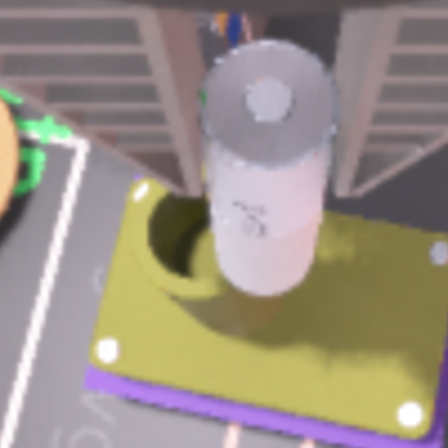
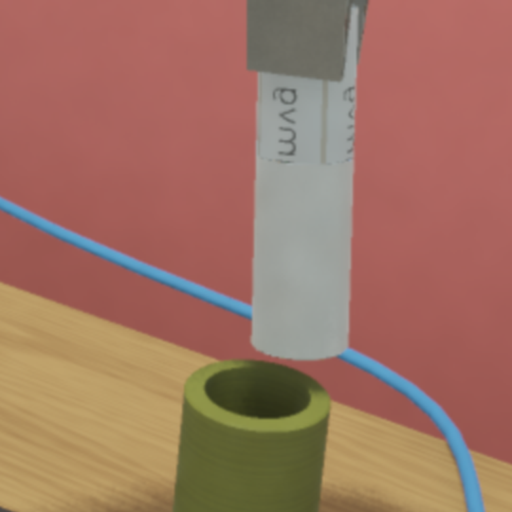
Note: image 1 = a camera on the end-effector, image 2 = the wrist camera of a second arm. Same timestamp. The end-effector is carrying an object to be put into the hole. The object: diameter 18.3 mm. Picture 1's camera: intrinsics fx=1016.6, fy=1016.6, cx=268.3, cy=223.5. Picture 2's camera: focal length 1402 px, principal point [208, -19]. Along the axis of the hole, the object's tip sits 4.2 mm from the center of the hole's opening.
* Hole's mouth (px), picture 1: [196, 229]
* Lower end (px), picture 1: [264, 248]
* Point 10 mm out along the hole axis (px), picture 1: [188, 218]
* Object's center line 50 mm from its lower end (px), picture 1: [268, 148]
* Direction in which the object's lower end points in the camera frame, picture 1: [-0.01, 0.31, 0.95]
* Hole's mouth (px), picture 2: [257, 392]
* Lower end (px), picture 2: [299, 344]
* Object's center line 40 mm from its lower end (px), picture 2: [305, 136]
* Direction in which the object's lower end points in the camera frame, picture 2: [-0.02, 1.00, 0.08]
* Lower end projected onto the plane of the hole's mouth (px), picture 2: [297, 365]
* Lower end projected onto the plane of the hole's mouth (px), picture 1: [266, 252]

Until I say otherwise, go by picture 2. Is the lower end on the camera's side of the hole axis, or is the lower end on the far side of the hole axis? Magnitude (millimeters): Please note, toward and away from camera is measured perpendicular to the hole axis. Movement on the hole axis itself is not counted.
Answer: Far side, 12.8 mm

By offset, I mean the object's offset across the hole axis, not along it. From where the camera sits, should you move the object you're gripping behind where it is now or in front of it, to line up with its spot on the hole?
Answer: In front

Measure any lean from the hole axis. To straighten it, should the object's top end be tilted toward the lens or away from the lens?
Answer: Toward the lens, 6 degrees.

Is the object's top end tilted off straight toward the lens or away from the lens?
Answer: Away from the lens, 6 degrees.

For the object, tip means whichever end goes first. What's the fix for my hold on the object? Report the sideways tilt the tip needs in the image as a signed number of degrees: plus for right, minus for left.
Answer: -5°

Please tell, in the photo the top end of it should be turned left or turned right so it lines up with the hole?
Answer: right

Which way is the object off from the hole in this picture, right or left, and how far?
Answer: Right, 6.8 mm

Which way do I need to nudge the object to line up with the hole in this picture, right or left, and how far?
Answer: Left, 6.8 mm
